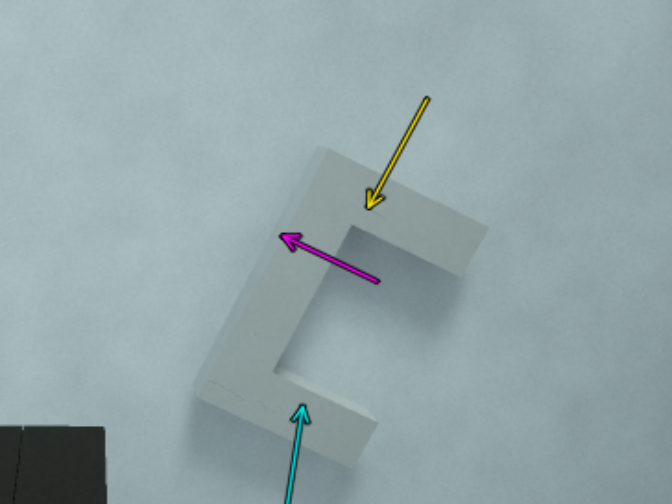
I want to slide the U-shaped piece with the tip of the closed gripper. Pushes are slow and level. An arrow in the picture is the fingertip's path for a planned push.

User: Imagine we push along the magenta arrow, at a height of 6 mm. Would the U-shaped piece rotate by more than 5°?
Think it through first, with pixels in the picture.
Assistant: The push goes from [377, 281] to [283, 236].
In the picture, it goes mostly left.
The center of mass is at [318, 300].
The push's line passes above the center of mass.
Pushing left, above the center of mass, turns it counterclockwise.
Answer: Yes.
